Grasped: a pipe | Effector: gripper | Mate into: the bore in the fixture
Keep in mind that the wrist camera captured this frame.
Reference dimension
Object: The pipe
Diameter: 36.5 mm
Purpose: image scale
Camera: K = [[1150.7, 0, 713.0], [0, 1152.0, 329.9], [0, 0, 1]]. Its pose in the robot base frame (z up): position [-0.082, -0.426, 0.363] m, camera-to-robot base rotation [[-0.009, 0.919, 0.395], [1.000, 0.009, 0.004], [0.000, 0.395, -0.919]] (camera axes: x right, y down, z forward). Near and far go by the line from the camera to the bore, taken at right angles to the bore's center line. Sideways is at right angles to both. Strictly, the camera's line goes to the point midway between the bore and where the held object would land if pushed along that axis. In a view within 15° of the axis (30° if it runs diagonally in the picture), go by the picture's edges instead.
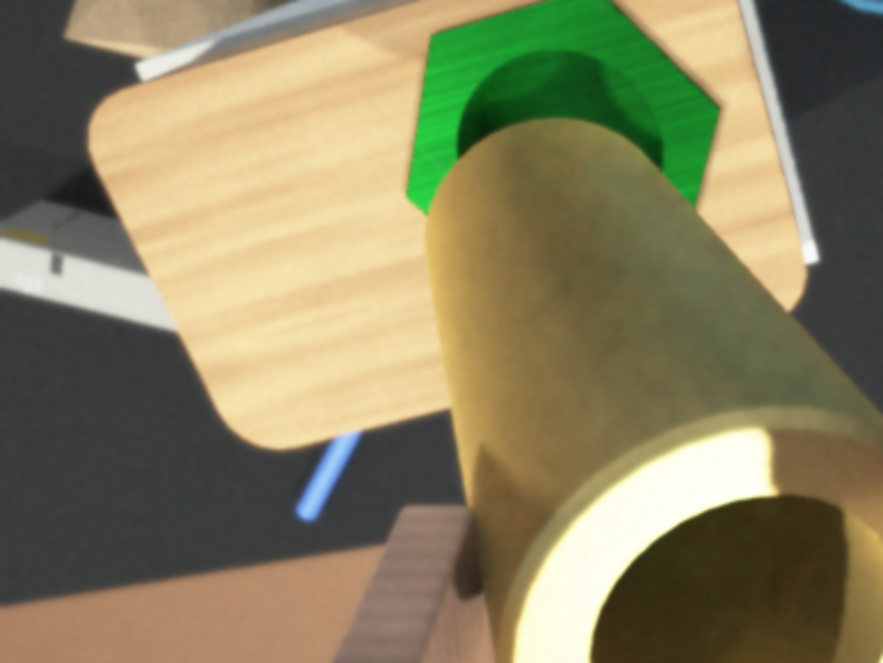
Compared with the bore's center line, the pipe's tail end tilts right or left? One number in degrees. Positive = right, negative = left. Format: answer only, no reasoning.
15
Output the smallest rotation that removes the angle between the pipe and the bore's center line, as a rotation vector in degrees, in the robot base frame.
[16, 0, 0]
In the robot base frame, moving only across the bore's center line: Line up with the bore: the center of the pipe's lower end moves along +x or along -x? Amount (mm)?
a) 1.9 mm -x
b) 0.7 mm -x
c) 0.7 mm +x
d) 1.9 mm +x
a
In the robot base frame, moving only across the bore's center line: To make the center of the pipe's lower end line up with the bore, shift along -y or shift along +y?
-y
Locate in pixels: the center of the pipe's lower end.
[554, 244]
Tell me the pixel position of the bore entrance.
[560, 154]
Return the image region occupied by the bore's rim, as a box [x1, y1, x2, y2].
[456, 50, 663, 252]
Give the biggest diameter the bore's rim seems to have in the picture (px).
211 px
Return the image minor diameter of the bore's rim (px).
198 px
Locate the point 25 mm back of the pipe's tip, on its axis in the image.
[586, 308]
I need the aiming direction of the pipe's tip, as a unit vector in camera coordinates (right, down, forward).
[-0.28, -0.38, 0.88]
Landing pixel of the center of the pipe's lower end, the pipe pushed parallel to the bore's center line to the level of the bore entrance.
[585, 165]
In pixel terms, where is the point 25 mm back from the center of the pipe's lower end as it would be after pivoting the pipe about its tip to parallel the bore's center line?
[529, 310]
